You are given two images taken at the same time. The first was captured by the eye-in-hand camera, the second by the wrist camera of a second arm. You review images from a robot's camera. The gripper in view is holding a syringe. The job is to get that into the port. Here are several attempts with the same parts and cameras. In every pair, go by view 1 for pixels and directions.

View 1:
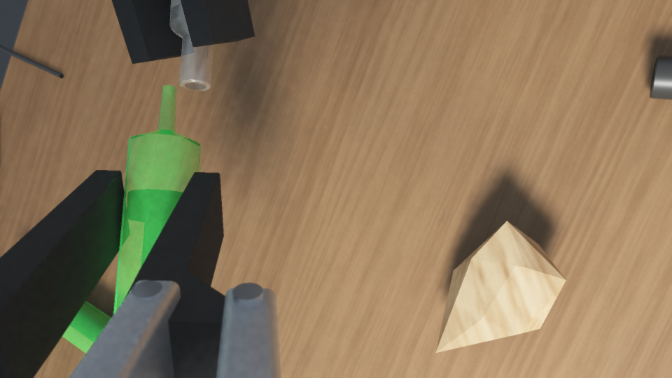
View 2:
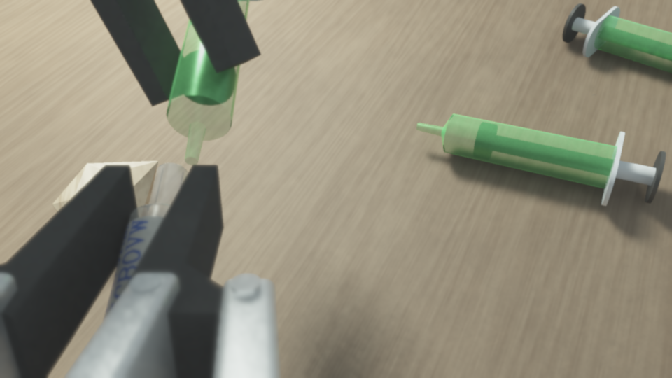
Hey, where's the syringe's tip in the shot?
(169, 87)

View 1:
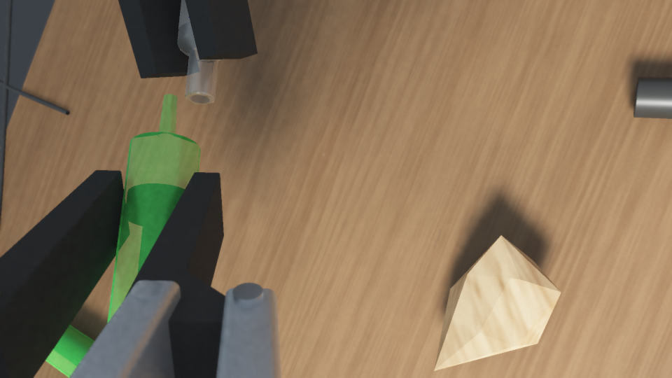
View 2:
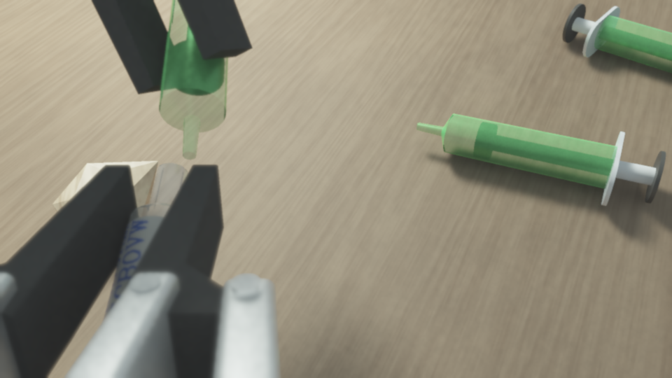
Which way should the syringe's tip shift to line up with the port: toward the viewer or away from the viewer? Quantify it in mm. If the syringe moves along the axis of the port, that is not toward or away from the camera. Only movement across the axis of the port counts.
0.0 mm
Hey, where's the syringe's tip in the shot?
(170, 97)

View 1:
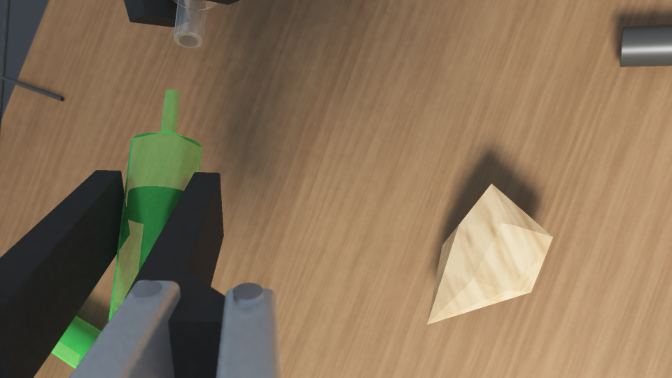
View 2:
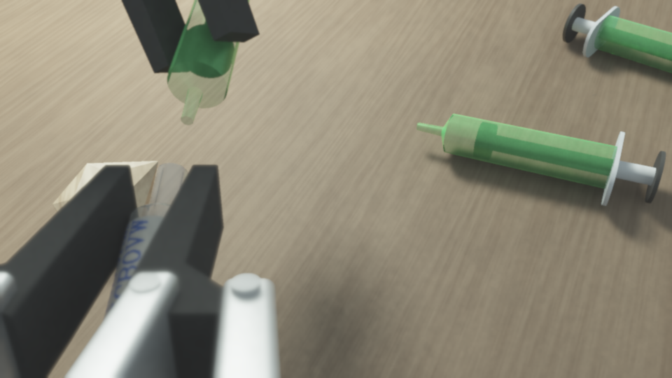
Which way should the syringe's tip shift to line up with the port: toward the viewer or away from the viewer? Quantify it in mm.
0.2 mm away
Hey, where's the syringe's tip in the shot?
(172, 92)
